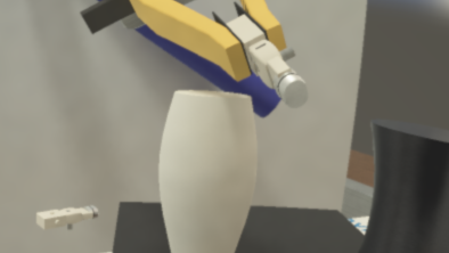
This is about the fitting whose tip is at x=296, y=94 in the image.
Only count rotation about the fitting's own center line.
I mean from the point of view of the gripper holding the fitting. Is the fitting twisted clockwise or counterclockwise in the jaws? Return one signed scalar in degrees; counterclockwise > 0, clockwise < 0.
-3
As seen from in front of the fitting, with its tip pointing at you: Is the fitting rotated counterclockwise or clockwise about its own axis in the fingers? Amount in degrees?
Counterclockwise, 3°
